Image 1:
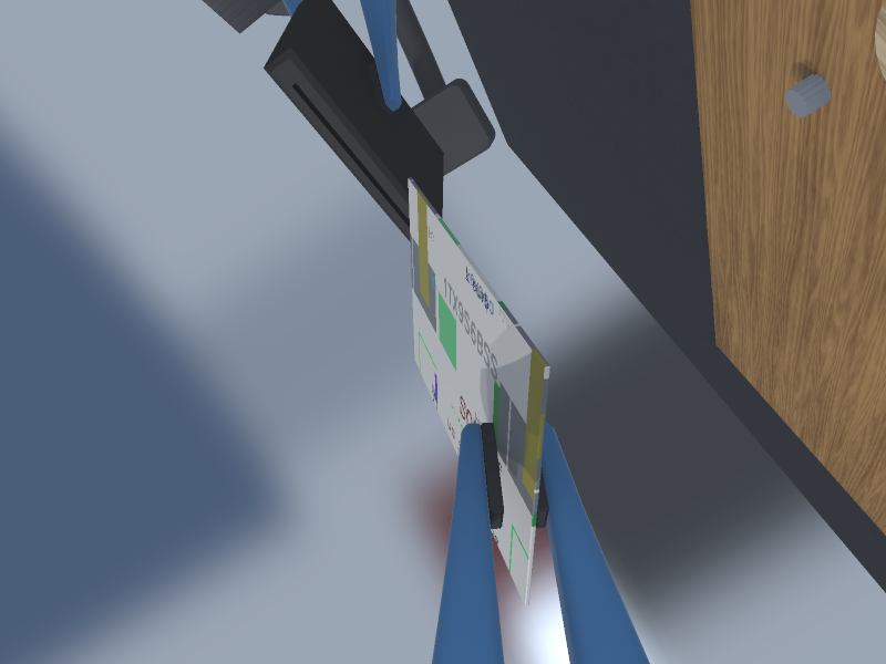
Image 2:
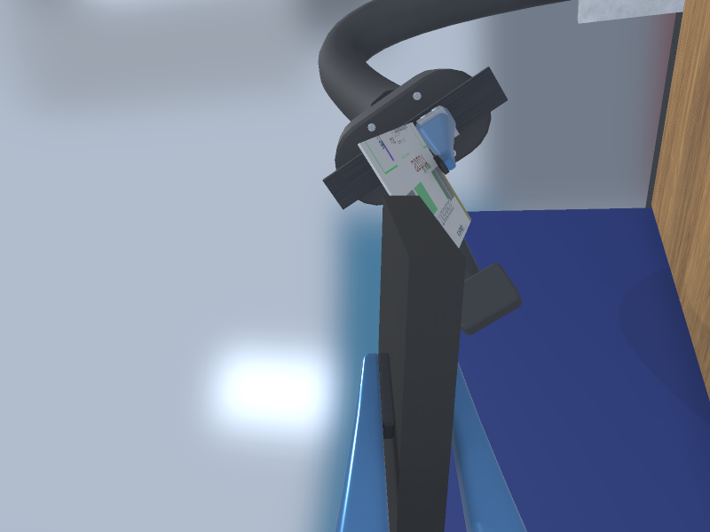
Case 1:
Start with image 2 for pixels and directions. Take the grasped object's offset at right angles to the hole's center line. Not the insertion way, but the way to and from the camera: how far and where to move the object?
19.6 mm farther from the camera

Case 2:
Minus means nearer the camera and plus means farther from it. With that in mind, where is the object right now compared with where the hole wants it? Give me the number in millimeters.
-19.6 mm

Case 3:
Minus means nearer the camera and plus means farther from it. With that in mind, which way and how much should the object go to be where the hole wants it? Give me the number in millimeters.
+19.6 mm

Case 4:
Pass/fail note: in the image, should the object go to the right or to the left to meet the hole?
To the left

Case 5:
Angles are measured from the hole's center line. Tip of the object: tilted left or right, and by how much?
Left by 18°

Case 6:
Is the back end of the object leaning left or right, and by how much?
Right, 18°
